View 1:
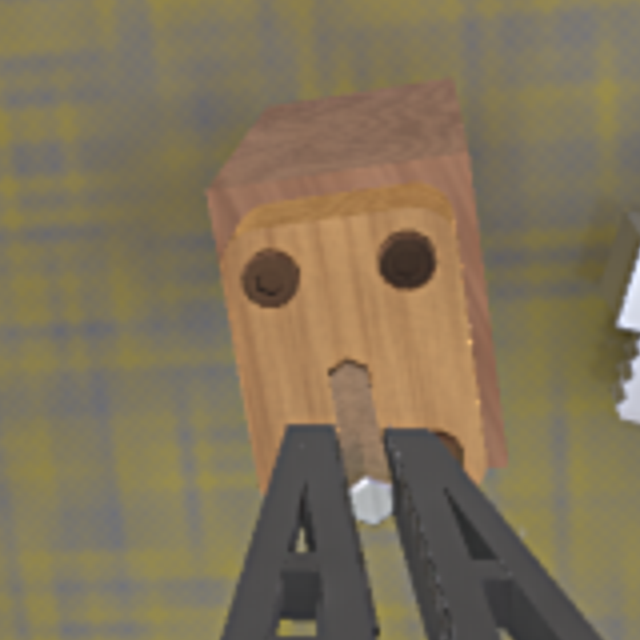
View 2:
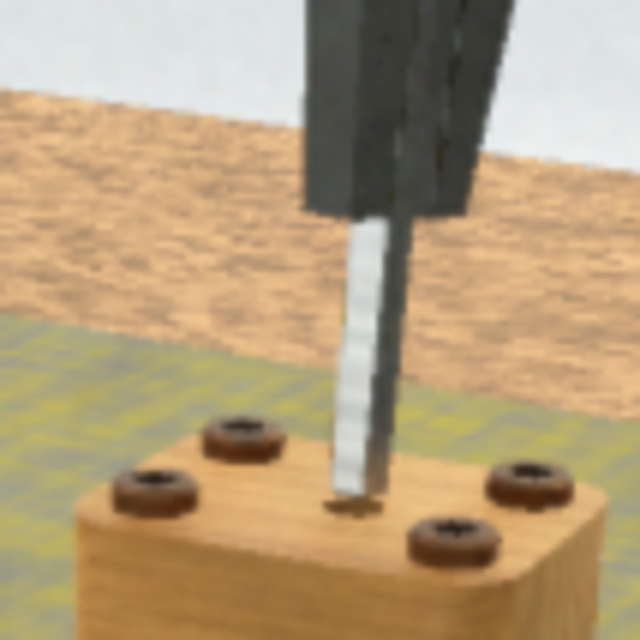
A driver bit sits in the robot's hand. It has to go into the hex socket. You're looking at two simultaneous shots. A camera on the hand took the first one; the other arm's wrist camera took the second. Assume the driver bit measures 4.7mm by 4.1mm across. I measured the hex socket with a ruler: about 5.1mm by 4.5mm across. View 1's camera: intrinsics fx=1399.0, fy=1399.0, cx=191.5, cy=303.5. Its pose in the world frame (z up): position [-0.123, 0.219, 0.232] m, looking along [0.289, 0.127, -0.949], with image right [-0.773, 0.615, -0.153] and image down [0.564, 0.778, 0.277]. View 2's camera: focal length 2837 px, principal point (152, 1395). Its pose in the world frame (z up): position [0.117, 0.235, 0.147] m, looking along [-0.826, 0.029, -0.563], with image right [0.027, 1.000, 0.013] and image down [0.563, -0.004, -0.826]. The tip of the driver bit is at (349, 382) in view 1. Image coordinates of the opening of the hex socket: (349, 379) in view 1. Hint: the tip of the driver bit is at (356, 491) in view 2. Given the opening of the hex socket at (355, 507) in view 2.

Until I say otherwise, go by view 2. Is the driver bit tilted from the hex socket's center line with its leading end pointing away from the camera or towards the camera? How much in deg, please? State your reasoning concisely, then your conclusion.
If it were straight, the driver bit would be seen about 73° from end-on
It's seen about 79° from end-on
Its back end leans 79 - 73 = 6° away from the camera, so its leading end points towards the camera
=> Towards, 6°
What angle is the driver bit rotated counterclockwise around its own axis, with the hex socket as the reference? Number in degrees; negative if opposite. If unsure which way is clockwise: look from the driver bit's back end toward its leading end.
-1
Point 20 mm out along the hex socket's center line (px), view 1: (340, 446)
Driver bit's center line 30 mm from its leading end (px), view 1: (368, 489)
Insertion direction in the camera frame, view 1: [0.15, -0.28, 0.95]
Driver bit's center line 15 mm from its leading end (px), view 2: (378, 266)
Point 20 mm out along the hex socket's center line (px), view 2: (371, 209)
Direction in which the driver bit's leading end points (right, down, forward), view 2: [-0.06, 0.87, 0.48]
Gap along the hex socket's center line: 1.1 mm
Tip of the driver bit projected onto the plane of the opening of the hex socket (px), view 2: (355, 507)
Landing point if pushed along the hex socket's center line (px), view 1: (349, 379)
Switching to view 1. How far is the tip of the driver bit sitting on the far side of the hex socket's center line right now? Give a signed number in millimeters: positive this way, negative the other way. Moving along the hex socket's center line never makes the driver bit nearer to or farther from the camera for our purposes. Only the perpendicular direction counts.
0.0
